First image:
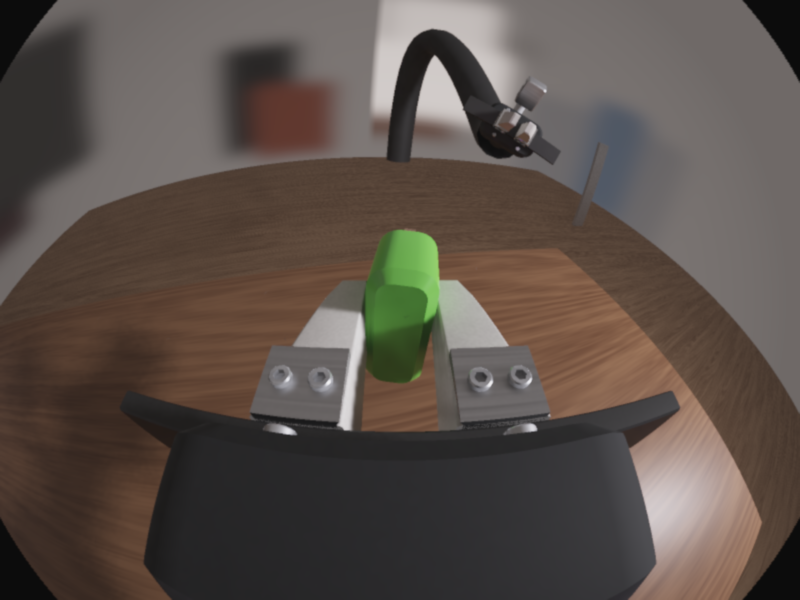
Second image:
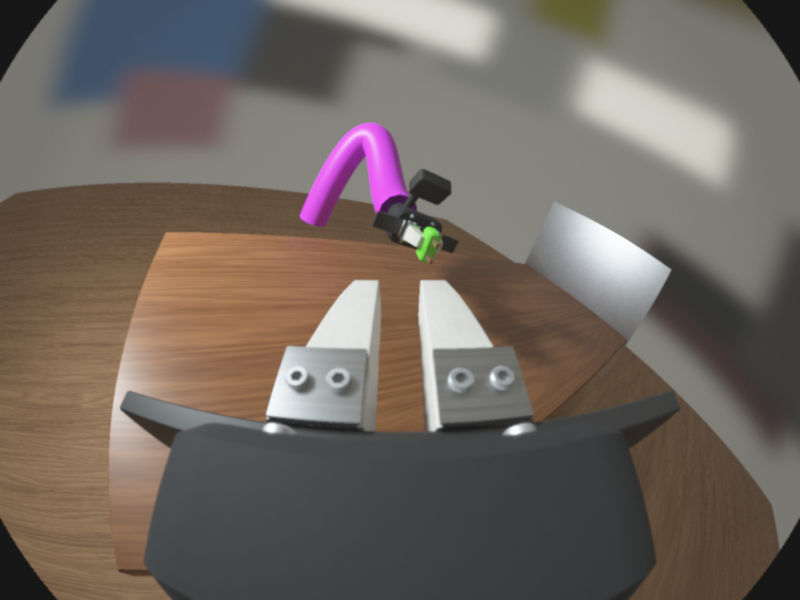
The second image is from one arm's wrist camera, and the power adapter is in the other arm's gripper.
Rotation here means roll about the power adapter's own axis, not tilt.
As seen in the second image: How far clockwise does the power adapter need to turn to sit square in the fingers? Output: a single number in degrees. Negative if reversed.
5.2

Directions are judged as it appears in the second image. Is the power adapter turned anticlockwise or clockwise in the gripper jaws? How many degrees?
anticlockwise, 5.2 degrees

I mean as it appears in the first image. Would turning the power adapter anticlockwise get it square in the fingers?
yes

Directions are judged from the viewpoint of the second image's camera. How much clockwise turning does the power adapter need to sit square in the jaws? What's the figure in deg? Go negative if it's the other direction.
5.2
